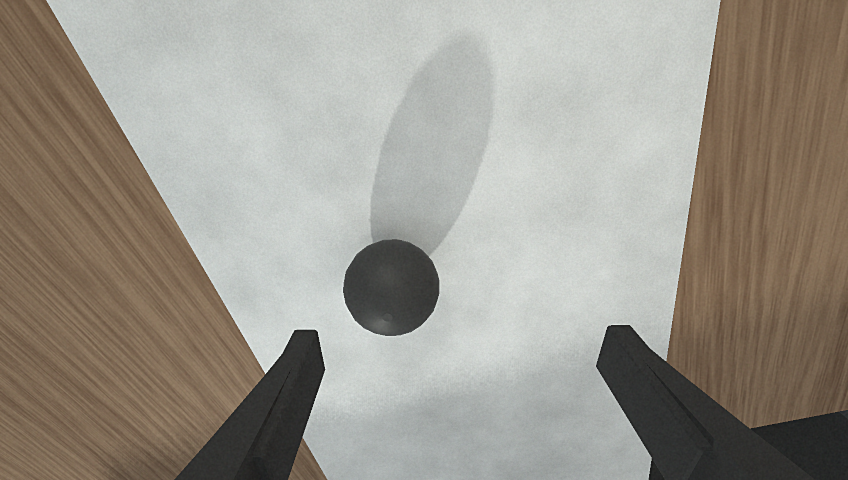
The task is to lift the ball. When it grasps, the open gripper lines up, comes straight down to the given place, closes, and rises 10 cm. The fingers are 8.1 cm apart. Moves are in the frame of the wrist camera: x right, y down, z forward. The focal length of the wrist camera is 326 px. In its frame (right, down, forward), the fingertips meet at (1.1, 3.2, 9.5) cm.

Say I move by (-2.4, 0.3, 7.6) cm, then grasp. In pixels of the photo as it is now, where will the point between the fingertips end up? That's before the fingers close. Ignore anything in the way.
(399, 306)

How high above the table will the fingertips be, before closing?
2.6 cm

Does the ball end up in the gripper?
Yes.

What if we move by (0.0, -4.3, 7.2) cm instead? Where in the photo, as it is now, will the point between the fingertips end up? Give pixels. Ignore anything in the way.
(445, 217)

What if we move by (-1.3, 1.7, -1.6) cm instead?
(415, 439)

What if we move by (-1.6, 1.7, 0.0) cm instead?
(404, 405)

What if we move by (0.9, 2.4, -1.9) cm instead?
(509, 478)
